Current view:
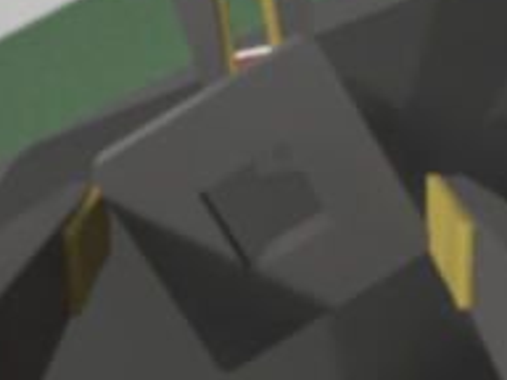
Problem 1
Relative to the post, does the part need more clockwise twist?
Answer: Yes.

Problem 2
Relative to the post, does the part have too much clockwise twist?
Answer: No.

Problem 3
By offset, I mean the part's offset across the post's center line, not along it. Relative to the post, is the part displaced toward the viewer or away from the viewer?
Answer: Away from the viewer

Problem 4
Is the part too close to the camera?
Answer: No.

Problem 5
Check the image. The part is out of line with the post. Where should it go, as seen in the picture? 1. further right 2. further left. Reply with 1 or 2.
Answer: 1

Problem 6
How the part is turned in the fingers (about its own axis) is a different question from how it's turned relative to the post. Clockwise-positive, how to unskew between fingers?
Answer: +30°

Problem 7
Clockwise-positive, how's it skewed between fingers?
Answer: -30°

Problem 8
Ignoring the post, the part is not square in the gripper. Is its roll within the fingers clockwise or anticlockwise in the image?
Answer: Anticlockwise
